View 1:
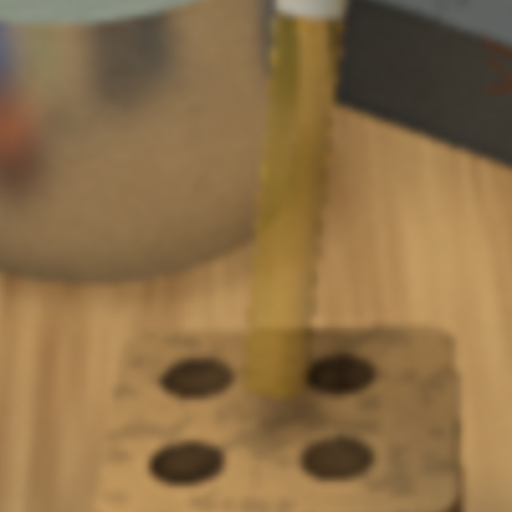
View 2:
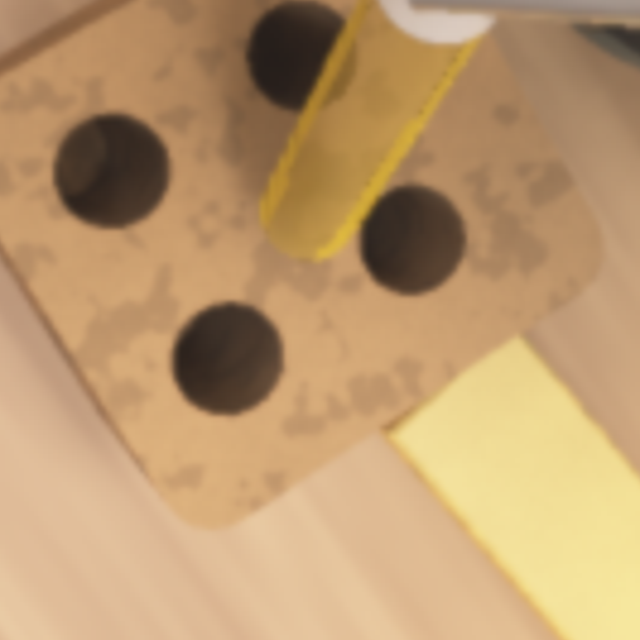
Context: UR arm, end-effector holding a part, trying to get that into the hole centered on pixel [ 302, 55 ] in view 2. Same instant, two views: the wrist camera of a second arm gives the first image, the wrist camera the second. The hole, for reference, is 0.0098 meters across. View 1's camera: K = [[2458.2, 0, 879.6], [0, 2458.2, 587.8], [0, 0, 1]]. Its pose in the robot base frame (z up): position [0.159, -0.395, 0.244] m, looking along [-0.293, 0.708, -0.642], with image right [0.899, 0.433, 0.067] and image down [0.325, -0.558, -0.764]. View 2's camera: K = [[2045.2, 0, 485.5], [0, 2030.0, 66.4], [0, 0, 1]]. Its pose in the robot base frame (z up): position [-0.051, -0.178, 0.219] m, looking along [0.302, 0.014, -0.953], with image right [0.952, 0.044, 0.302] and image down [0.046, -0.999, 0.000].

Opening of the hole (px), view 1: (340, 374)
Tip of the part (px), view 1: (274, 390)
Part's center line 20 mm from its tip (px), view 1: (288, 240)
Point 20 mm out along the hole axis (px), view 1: (329, 248)
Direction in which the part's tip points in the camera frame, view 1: [-0.17, 0.93, 0.33]
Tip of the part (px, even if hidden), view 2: (306, 217)
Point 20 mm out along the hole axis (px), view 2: (359, 54)
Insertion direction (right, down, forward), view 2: [-0.30, 0.00, 0.95]
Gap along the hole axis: 5.6 mm
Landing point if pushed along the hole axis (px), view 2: (292, 212)
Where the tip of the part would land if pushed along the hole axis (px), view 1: (278, 425)

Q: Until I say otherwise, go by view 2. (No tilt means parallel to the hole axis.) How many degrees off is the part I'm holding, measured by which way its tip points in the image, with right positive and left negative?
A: 2°

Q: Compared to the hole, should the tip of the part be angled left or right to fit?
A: Left.

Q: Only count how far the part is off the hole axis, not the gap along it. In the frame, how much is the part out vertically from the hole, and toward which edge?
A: 13.5 mm, toward the bottom edge

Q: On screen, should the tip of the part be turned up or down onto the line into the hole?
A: up

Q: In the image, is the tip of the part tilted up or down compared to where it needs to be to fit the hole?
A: down

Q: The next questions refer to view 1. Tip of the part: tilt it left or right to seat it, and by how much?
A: Right by 11°

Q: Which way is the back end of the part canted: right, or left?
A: It's canted right.

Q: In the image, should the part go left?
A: No

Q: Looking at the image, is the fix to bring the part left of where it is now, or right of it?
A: The fix is to bring it right.
